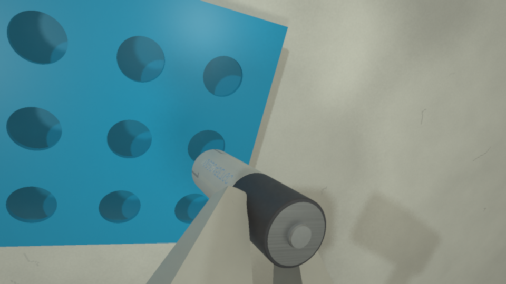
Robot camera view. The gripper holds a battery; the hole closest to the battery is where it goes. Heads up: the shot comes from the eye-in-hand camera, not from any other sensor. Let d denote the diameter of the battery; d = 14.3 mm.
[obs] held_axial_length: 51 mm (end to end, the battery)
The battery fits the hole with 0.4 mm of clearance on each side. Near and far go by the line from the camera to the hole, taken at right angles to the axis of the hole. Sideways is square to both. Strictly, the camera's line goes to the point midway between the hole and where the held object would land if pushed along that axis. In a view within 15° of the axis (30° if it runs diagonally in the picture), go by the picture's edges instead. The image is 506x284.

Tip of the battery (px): (212, 170)
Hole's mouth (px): (206, 147)
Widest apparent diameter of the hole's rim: 38 px
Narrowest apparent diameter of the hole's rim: 33 px
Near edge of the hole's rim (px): (198, 132)
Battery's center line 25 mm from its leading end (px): (243, 193)
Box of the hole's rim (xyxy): [187, 130, 224, 164]
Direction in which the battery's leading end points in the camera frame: [-0.43, -0.18, 0.89]
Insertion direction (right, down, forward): [-0.35, -0.40, 0.85]
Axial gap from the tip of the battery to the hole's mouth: 22 mm
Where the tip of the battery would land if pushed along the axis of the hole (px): (198, 143)
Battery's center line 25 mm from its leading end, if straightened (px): (236, 214)

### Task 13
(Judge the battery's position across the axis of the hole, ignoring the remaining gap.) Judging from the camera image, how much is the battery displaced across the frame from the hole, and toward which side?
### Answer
2 mm toward the left

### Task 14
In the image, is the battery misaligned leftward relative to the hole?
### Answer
Yes

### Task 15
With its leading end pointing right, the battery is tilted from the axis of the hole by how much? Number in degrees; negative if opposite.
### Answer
-10.0

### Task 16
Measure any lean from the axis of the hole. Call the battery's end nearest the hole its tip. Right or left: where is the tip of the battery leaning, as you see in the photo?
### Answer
left

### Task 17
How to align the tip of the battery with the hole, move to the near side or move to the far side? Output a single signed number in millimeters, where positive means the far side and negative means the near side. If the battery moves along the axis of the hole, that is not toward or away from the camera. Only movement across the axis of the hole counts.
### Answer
3

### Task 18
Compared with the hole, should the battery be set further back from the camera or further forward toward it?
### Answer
Further back

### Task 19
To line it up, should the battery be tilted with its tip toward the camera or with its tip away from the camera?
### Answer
Tilt it 9.8° with its tip toward the camera.

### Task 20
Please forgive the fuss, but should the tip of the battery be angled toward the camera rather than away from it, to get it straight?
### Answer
Yes
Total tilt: 14.0 degrees
